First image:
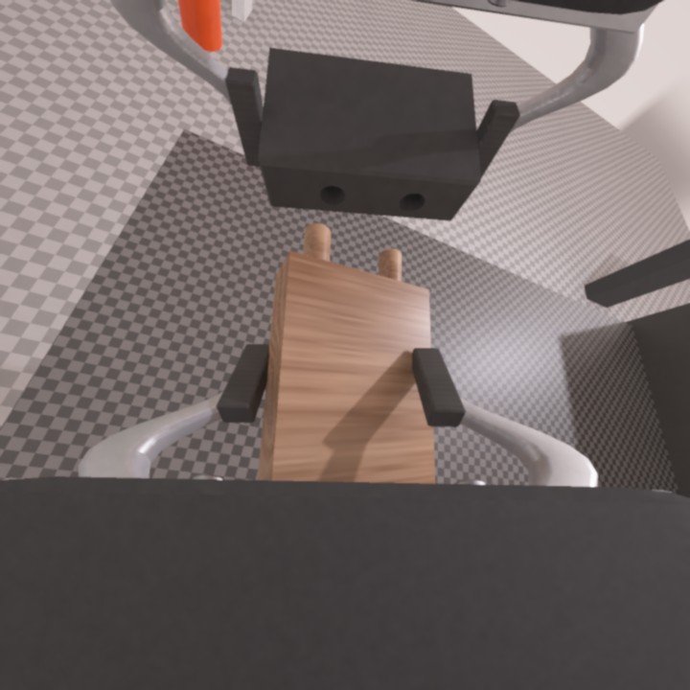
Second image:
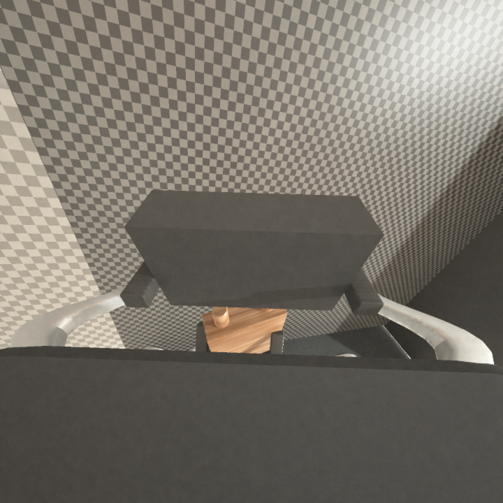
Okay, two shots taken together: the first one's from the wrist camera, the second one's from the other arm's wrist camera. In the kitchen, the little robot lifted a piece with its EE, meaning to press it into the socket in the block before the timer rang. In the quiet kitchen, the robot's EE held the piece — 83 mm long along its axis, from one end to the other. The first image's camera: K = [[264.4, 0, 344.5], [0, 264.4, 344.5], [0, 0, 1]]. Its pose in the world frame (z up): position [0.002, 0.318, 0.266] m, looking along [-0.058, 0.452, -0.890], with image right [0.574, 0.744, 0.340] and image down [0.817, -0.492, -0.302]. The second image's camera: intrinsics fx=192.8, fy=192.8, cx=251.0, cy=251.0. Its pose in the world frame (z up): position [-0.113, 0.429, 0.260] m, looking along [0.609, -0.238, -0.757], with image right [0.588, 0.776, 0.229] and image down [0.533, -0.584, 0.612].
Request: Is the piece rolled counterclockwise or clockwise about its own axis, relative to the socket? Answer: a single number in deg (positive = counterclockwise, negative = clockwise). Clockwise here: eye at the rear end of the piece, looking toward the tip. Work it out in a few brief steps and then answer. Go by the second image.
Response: Across its tip, its midline runs from (212,312) to (274,292)
Matched to the socket, that would run from (211,300) to (278,302)
So it's rolled about 22° clockwise
Final answer: -22

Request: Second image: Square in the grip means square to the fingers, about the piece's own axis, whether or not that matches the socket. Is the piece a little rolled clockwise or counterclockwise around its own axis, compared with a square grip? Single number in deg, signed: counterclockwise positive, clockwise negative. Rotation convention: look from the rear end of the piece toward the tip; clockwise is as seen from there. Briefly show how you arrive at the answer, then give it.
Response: Across its tip, its midline runs from (212,312) to (274,292)
Square in the fingers, that would run from (212,298) to (278,305)
So it's rolled about 26° clockwise
Final answer: -26

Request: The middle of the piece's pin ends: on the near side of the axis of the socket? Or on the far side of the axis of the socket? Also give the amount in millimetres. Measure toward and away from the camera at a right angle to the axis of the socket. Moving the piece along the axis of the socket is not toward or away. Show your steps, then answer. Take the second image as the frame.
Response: The second image: tip at (244,301), socket at (255,288)
The first image: tip at (356,243), socket at (372,199)
Let g be the gap along the axis, d the offset away from the second image's camera, and s the offset to the right in the second image
s ≈ -5.7 mm
In the second image it looks 8.2 mm out along the axis: 0.54 g - 0.84 d - 0.04 s = 8.2
In the first image it looks 13.7 mm out along the axis: 0.77 g + 0.63 d + 0.13 s = 13.7
Solving: g = 17.4 mm, d = 1.7 mm
Final answer: 1.7 mm to the far side

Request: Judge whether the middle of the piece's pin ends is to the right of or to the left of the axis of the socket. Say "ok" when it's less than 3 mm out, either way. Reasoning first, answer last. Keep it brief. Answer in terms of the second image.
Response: Tip at (244,301), socket at (255,288)
Gap along the axis ≈ 17.5 mm
Pushed straight in, it lands at (244,284)
Its miss has a component of 11.1 px left
Scale that way ≈ 1.95 px/mm
Offset = 11.1 / 1.95 = 5.7 mm
Final answer: left
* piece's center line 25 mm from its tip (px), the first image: (354,308)
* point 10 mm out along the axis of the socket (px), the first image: (372,223)
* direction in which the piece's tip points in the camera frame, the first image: [0.03, -0.98, 0.20]
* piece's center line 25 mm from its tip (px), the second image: (244,320)
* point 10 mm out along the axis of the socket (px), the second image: (255,298)
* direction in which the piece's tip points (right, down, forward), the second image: [0.02, -0.69, -0.72]
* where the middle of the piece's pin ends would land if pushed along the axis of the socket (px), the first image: (357,201)

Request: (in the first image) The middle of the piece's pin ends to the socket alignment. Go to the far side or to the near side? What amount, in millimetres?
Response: 0.7 mm to the near side
